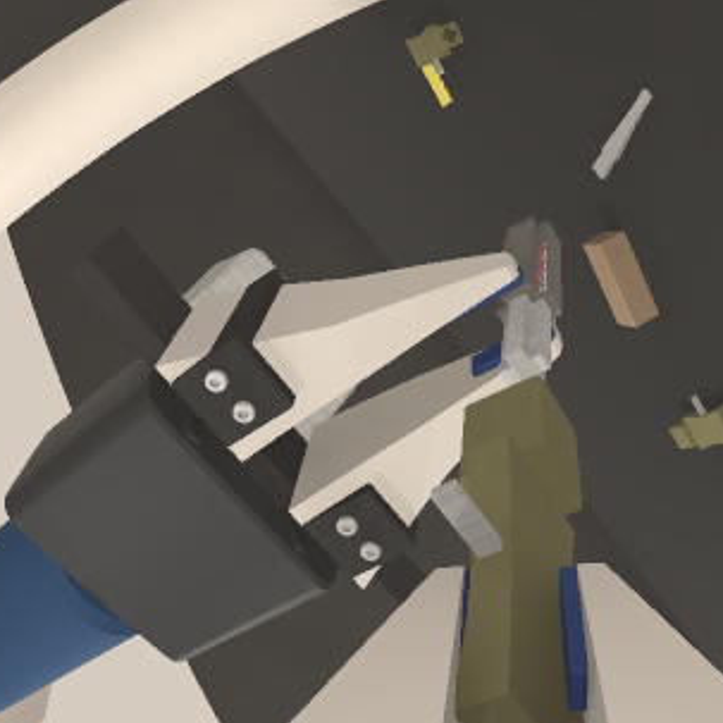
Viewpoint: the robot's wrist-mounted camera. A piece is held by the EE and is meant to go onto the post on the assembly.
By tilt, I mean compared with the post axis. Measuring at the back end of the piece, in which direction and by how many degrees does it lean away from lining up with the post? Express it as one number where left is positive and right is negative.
-2°
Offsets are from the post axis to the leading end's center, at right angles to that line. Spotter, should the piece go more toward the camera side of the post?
No
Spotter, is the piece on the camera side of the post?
Yes
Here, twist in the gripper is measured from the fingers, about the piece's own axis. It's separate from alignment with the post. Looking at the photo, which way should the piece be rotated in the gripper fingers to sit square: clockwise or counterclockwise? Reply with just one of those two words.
clockwise
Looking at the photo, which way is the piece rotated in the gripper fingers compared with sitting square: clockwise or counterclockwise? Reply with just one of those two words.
counterclockwise
